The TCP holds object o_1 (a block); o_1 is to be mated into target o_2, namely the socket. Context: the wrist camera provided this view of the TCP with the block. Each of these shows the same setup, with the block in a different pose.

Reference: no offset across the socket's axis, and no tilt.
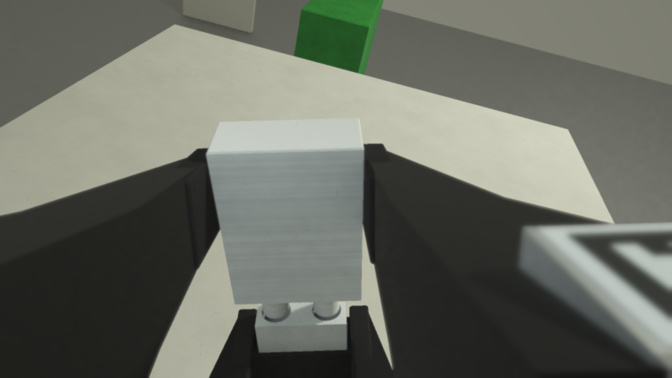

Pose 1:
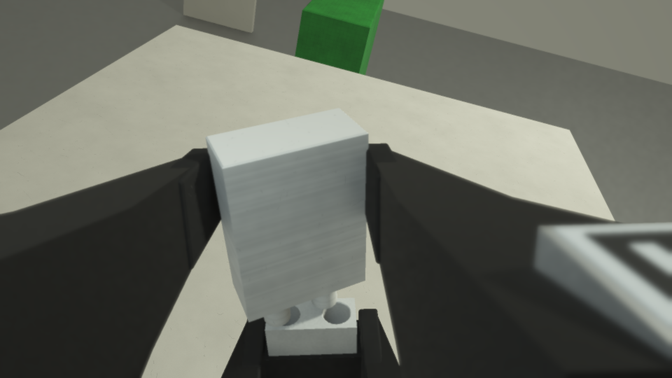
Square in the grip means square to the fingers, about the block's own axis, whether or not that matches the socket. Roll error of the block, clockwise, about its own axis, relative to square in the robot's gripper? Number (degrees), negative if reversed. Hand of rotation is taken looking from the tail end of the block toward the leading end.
-24
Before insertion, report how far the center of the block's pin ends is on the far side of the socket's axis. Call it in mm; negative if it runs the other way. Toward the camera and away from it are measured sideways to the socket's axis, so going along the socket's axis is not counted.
1
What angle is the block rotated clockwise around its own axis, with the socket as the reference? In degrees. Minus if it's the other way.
-24
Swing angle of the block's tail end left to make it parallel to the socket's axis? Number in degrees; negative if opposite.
0
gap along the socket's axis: 1 mm

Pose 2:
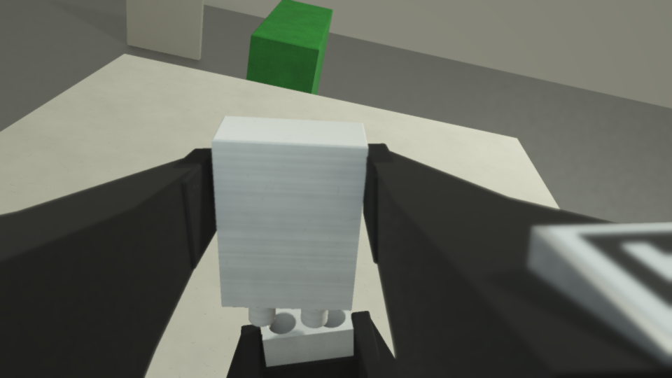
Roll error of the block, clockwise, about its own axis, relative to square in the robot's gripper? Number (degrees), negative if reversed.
0
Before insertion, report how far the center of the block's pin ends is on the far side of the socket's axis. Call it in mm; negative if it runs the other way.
-3
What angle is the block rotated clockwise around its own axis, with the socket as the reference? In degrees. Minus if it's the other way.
6
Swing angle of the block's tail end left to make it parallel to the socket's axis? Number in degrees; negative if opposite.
5
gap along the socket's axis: 5 mm
